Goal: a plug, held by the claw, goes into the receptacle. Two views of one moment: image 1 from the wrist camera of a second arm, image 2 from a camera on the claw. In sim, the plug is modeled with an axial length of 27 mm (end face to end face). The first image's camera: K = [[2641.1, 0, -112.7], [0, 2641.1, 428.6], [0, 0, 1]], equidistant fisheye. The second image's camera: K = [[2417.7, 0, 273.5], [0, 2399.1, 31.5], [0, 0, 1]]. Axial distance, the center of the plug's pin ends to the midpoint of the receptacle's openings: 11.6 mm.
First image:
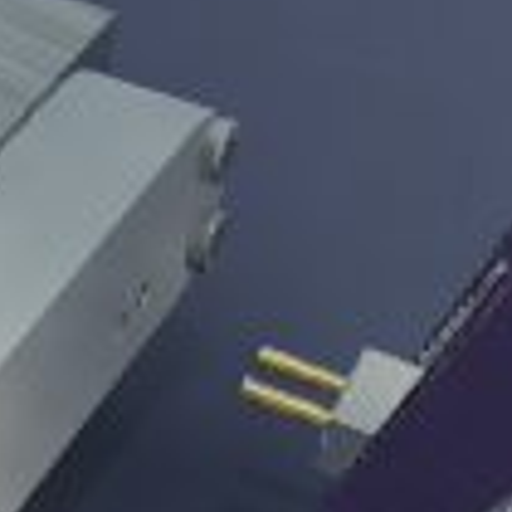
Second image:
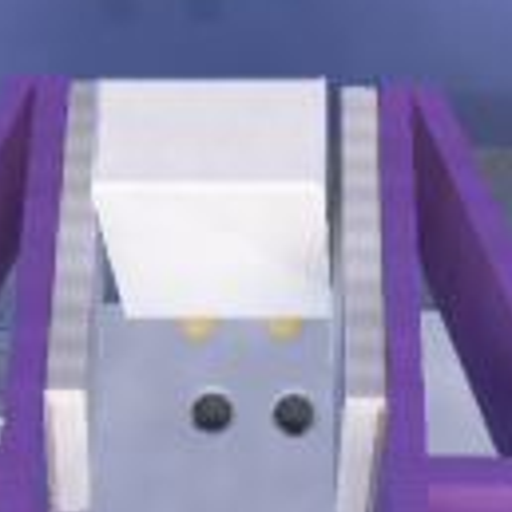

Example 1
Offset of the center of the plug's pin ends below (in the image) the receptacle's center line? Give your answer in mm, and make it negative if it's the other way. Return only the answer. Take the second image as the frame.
-3.0

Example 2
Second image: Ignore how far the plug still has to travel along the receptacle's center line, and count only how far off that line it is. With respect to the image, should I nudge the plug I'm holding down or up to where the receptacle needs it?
down

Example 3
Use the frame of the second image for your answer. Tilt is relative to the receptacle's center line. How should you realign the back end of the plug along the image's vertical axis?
Tilt it down

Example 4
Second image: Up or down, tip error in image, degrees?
Down 5.9°

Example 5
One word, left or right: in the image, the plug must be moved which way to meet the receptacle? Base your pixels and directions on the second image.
right

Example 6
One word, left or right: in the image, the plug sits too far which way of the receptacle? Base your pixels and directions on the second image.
left

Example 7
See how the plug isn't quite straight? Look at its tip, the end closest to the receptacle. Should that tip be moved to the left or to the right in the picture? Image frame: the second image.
Left

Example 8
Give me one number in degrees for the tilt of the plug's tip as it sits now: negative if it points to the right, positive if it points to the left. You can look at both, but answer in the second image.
-4.0°
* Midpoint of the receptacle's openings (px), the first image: (132, 310)
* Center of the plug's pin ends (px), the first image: (251, 371)
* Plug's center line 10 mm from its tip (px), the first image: (353, 411)
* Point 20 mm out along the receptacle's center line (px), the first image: (336, 383)
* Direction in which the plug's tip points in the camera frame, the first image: [-0.90, -0.37, 0.22]
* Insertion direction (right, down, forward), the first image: [-0.88, -0.34, 0.34]
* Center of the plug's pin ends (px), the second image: (239, 319)
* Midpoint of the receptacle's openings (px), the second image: (253, 411)
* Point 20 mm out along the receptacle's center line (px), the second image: (261, 335)
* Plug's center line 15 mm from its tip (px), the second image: (223, 222)
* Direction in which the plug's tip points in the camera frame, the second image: [0.04, 0.45, 0.89]
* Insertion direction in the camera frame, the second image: [-0.03, 0.36, 0.93]
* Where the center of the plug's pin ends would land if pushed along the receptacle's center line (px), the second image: (236, 365)
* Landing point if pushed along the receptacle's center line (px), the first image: (134, 329)

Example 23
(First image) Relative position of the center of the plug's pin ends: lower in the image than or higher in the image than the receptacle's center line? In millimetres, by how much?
1.5 mm lower

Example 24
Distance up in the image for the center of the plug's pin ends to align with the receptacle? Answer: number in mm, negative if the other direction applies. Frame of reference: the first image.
1.5
